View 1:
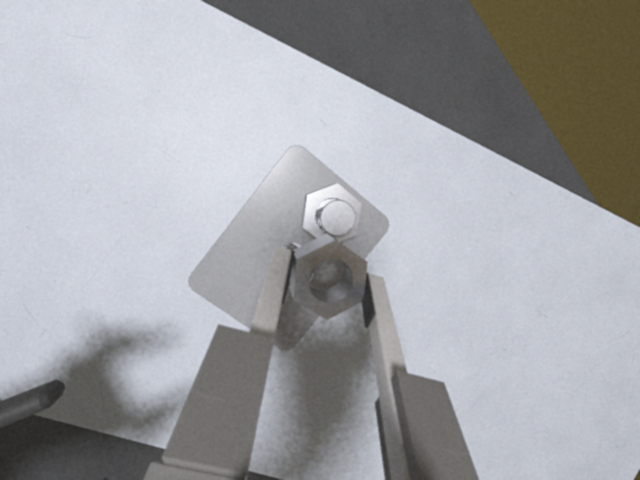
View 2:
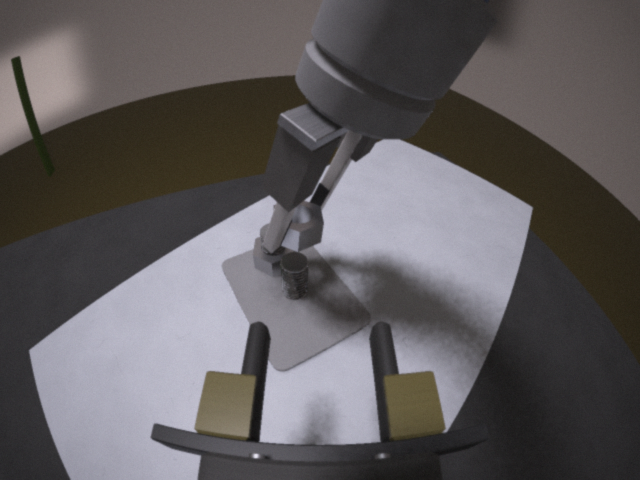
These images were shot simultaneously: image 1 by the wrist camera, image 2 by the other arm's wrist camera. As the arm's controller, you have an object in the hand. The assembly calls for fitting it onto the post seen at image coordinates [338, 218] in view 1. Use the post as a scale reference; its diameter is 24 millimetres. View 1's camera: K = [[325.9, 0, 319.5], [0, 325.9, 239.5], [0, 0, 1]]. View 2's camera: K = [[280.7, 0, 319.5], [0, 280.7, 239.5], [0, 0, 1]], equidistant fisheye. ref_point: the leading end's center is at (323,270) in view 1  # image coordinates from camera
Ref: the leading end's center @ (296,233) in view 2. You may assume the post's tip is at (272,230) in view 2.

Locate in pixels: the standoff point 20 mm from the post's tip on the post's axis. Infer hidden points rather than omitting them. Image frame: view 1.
(344,221)
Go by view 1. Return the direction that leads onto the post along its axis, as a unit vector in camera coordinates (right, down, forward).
[-0.13, -0.15, 0.98]
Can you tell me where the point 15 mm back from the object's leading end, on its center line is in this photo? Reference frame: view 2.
(297,219)
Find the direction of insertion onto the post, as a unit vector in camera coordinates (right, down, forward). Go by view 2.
[-0.06, 0.72, 0.70]
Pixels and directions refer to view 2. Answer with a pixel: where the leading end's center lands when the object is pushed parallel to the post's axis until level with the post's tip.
(296,247)
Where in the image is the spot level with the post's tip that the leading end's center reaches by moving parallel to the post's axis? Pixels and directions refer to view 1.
(319,263)
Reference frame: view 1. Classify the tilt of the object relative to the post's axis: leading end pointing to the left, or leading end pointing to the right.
Left
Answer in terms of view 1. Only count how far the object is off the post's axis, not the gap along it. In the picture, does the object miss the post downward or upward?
It misses downward in the picture.
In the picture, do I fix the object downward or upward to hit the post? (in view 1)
Fix it upward in the picture.
